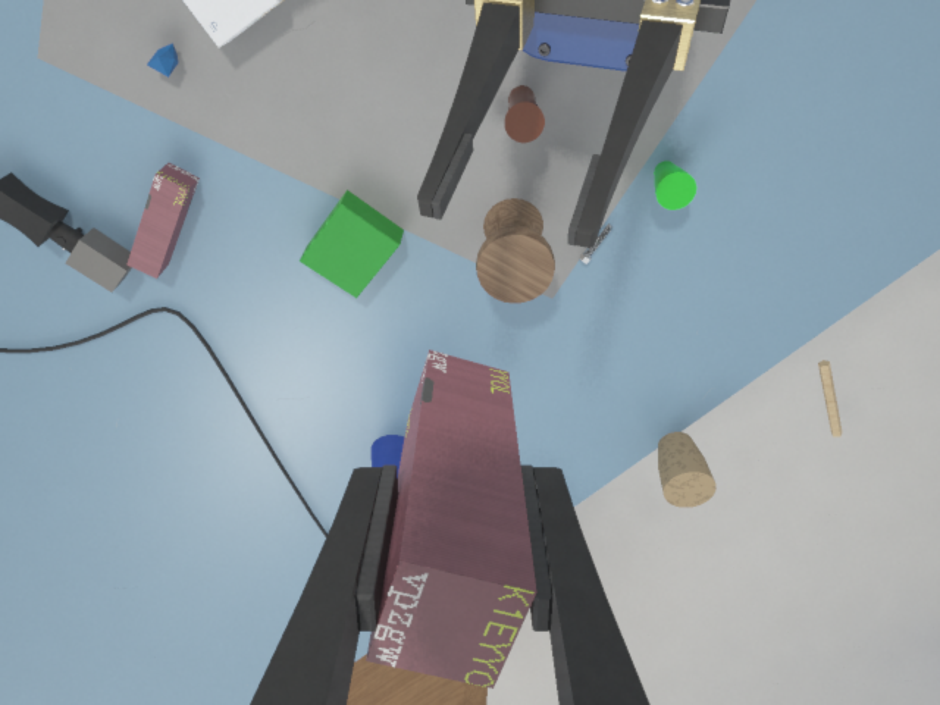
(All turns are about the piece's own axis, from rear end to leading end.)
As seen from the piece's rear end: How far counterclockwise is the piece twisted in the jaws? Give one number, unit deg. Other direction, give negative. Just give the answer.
-17
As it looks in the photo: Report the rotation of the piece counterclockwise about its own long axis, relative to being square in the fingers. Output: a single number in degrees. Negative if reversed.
-17
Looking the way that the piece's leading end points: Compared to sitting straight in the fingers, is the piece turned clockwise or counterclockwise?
Clockwise
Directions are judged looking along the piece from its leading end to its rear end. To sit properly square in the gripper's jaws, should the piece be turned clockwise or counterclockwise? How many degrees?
Clockwise, 17 deg
